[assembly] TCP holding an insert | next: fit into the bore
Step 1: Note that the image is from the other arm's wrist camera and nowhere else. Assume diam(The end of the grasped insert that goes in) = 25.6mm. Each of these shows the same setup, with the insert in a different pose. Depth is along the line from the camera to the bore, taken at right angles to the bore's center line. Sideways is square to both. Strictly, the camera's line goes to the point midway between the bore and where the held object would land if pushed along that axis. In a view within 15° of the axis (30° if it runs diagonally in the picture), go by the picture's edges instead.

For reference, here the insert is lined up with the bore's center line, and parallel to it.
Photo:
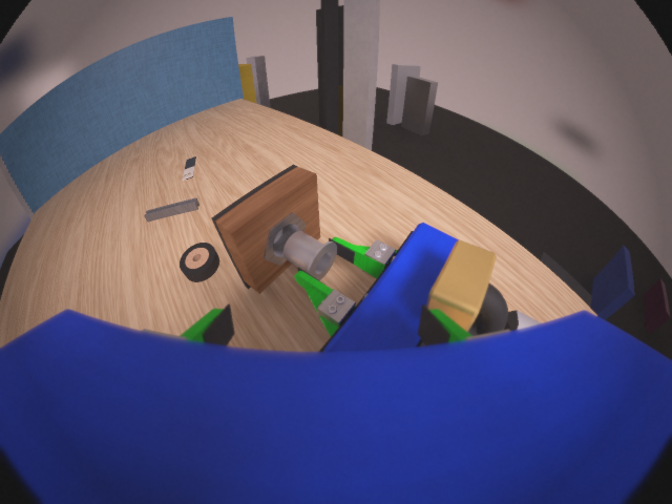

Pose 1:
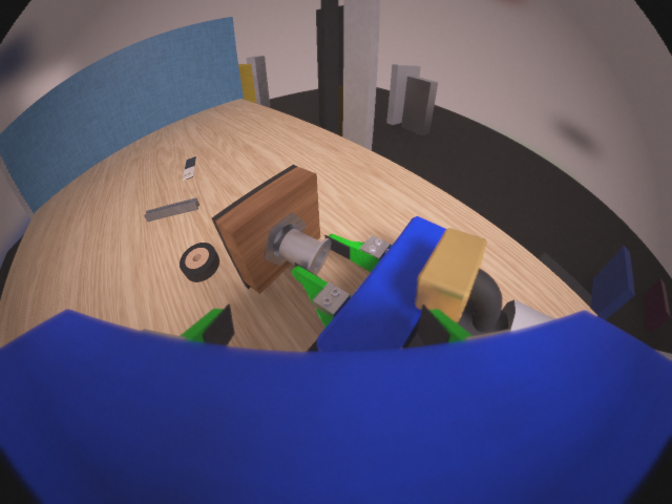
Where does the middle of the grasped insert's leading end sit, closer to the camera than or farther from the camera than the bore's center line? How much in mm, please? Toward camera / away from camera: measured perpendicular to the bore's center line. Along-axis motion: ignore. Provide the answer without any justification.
closer, 2.0 mm
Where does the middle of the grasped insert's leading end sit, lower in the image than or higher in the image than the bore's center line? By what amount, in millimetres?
lower, 1.1 mm

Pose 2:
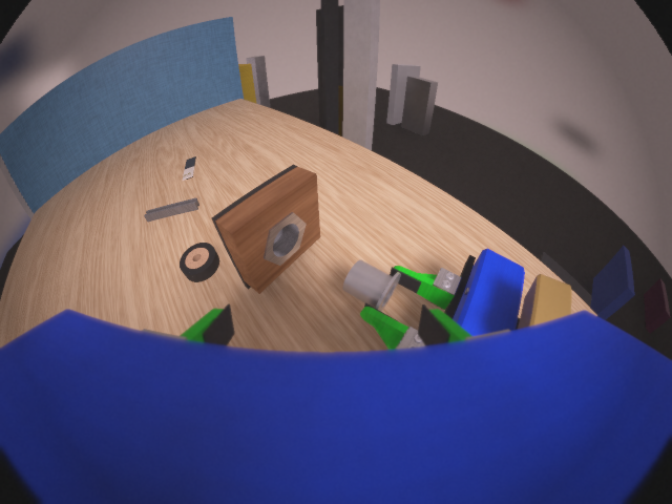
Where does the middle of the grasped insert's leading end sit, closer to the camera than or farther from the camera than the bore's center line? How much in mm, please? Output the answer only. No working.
farther, 3.1 mm
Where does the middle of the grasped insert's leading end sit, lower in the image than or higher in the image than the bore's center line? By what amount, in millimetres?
higher, 3.5 mm

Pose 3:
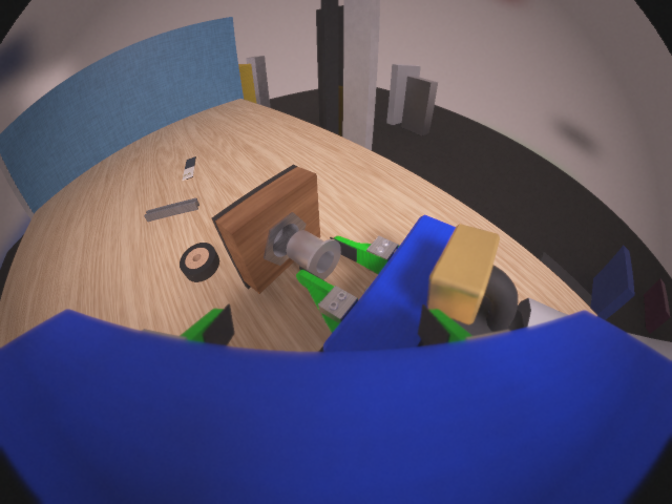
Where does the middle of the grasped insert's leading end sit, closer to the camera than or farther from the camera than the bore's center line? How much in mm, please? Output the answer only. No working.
farther, 1.4 mm
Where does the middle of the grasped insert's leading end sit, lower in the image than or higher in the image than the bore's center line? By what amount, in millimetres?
higher, 2.2 mm

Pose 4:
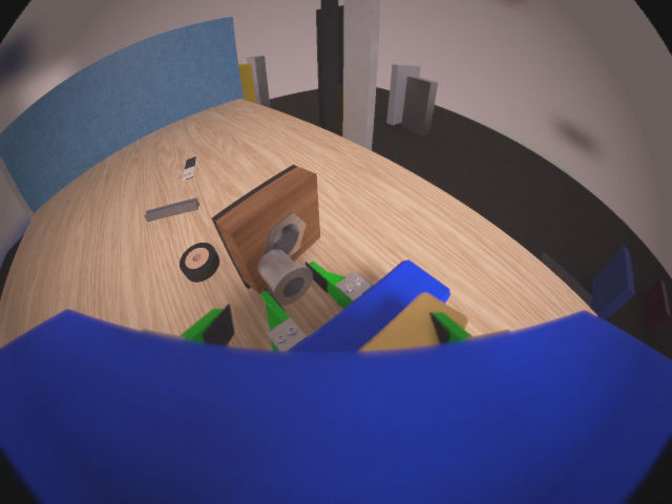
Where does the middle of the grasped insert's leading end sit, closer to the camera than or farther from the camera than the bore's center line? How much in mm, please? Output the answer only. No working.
closer, 7.9 mm
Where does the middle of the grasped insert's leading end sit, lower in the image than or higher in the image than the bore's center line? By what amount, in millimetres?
lower, 21.4 mm

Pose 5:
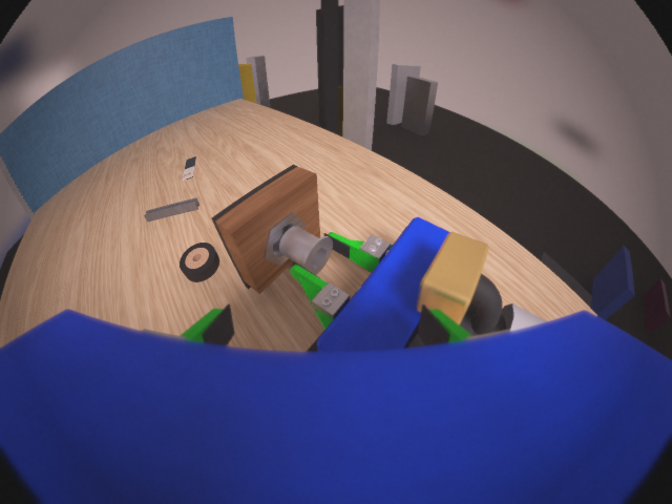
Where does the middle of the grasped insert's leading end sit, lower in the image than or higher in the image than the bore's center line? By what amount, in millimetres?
higher, 1.7 mm

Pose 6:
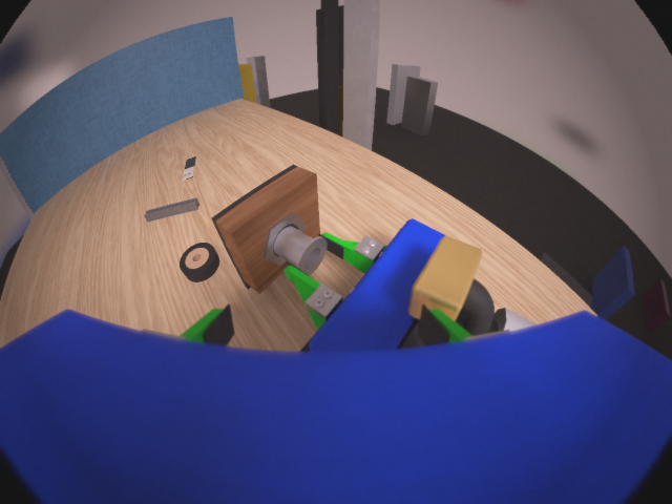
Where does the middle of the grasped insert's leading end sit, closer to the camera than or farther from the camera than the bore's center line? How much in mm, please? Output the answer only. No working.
closer, 2.1 mm

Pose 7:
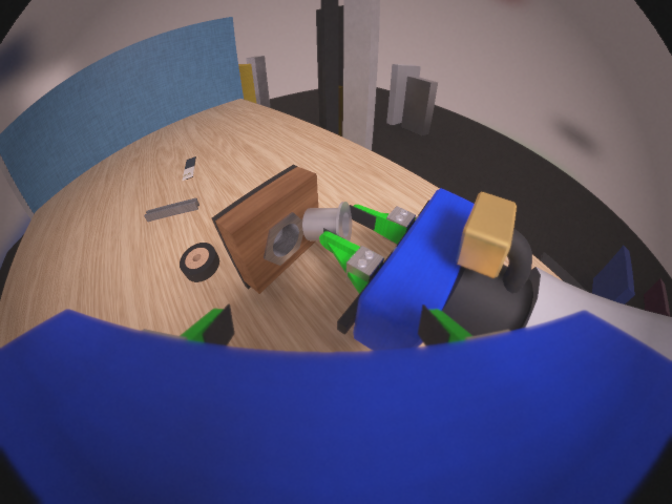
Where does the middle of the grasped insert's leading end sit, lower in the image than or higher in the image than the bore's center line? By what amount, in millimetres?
higher, 20.5 mm
